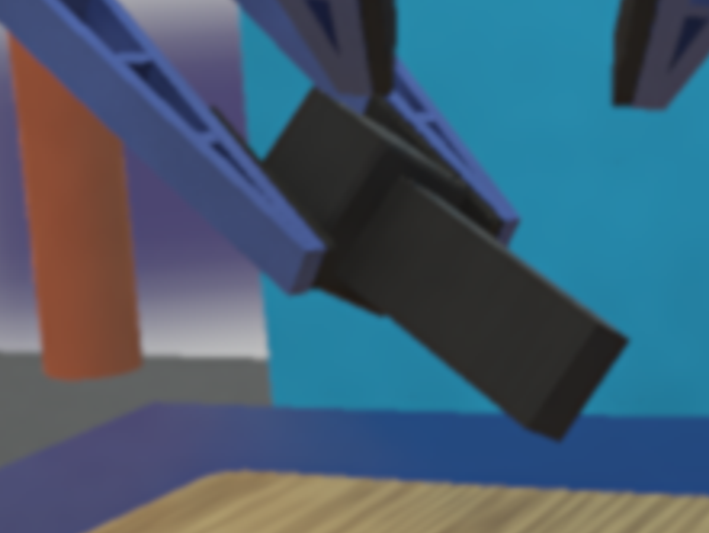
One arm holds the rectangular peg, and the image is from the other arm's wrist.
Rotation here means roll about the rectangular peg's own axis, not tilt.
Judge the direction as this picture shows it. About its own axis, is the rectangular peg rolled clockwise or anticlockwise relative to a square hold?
Clockwise

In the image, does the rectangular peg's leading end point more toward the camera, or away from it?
Toward
